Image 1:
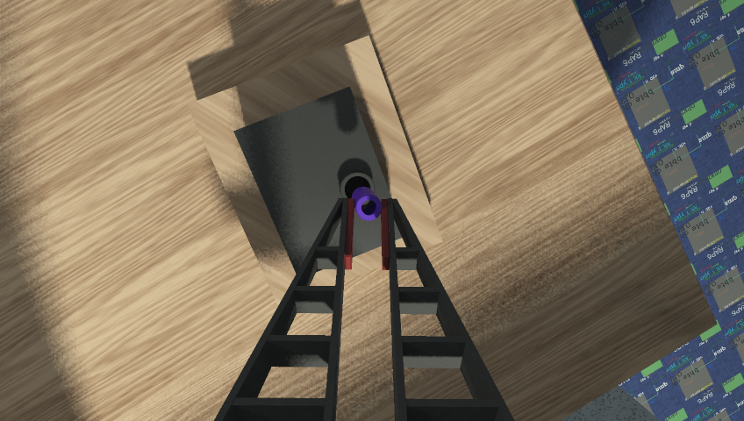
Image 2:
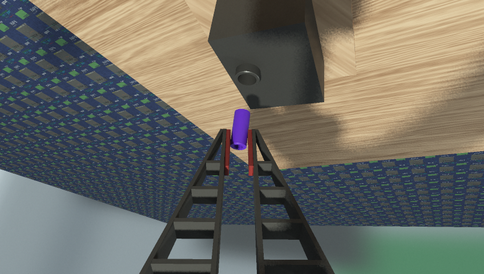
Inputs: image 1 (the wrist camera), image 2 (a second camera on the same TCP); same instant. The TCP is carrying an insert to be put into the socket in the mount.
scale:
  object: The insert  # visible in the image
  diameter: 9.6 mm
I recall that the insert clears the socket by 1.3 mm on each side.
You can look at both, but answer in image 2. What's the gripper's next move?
It's lined up and straight, so guide it straight in.
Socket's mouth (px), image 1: [357, 189]
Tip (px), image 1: [363, 198]
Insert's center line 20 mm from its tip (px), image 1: [368, 206]
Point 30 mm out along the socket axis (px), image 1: [364, 199]
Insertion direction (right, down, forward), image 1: [-0.12, -0.18, 0.98]
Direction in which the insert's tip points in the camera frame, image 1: [-0.11, -0.18, 0.98]
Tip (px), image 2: [242, 112]
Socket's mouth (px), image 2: [247, 79]
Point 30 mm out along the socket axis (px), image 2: [241, 120]
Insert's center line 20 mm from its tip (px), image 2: [238, 142]
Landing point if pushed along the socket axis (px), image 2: [247, 79]
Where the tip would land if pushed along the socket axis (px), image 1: [357, 189]
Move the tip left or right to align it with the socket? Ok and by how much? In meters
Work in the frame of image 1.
0.0000 m
